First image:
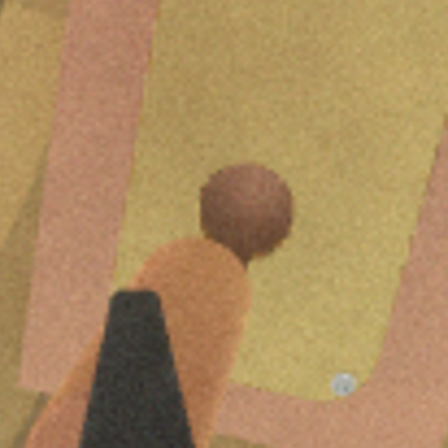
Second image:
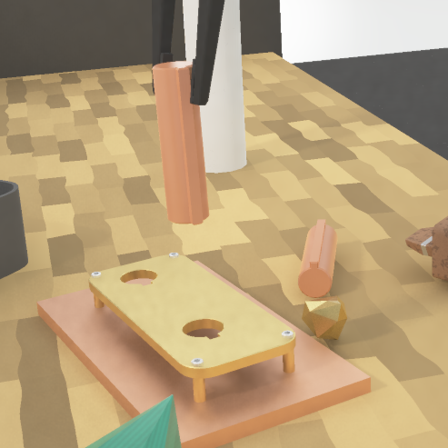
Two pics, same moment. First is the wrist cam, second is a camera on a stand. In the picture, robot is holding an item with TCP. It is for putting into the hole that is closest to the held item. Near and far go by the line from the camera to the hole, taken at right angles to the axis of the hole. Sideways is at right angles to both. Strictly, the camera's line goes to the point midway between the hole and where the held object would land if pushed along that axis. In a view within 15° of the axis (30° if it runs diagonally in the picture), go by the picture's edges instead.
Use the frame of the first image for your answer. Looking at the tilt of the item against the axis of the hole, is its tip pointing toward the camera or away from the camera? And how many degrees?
away, 2°

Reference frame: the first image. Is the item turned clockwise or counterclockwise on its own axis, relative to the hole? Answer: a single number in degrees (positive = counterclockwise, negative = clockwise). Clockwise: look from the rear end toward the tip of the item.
-6

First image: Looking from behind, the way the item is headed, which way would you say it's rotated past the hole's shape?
Clockwise.

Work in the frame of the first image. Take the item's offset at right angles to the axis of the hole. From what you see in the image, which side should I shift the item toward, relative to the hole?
The right

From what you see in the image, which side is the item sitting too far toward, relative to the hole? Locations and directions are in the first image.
The left

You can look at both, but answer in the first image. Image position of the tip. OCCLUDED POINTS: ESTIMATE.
(193, 294)

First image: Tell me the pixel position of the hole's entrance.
(245, 213)

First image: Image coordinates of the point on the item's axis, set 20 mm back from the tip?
(173, 336)

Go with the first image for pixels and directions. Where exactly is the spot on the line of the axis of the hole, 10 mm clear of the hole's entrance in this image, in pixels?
(239, 227)

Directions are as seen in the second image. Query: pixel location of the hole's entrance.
(203, 327)

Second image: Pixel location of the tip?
(188, 217)

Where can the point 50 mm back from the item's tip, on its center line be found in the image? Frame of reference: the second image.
(177, 100)

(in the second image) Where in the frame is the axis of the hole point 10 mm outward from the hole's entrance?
(201, 306)

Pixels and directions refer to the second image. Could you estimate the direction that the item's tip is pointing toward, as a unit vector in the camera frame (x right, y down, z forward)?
[0.07, 0.96, 0.29]

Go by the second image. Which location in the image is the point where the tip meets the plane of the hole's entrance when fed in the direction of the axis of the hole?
(197, 328)

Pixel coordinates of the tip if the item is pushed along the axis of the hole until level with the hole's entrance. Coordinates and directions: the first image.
(232, 208)
